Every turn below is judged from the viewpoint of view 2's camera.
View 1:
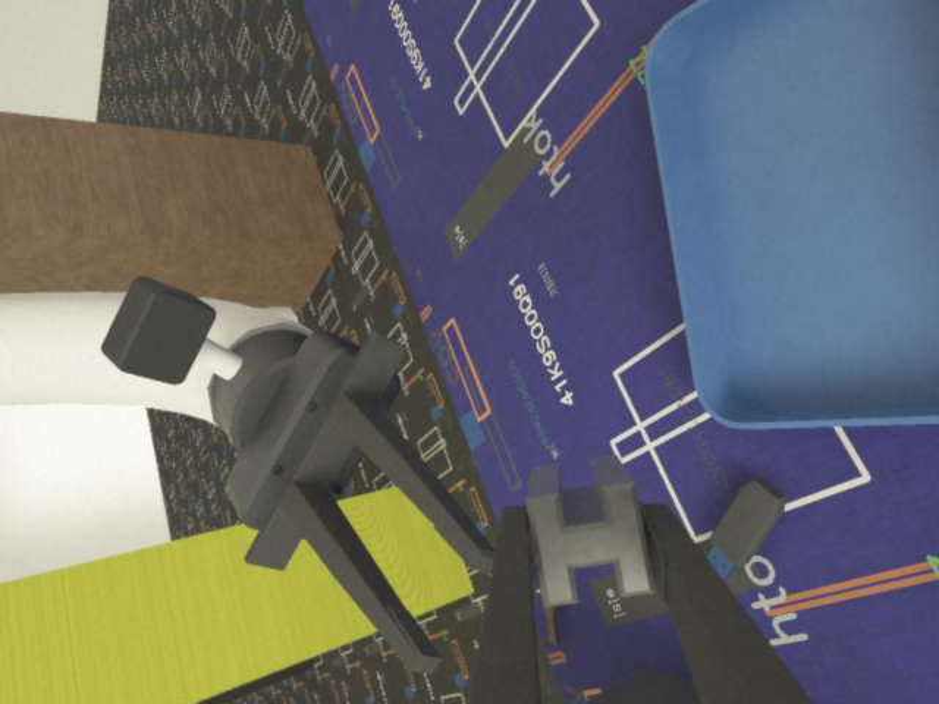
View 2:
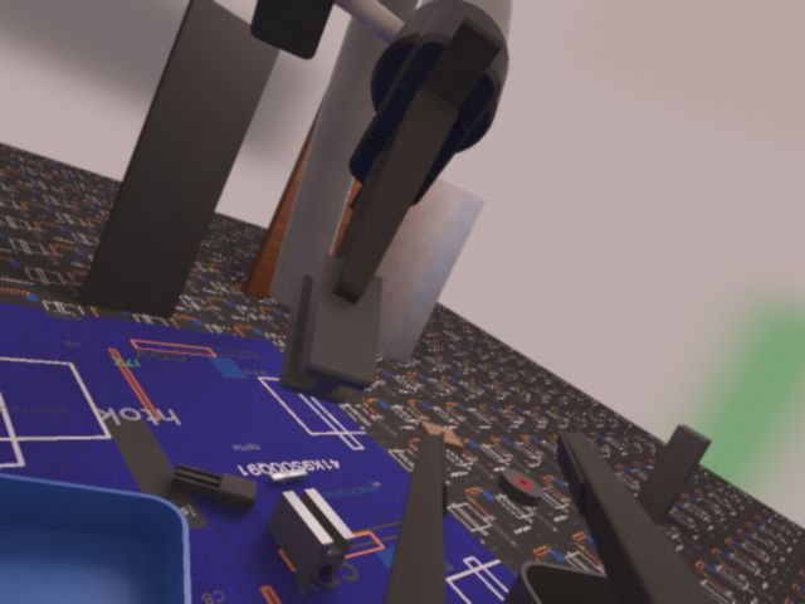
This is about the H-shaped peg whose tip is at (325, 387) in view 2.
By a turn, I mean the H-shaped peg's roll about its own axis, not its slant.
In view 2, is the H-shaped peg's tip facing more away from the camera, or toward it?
toward
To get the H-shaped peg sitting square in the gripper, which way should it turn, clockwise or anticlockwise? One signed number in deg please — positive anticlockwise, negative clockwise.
8
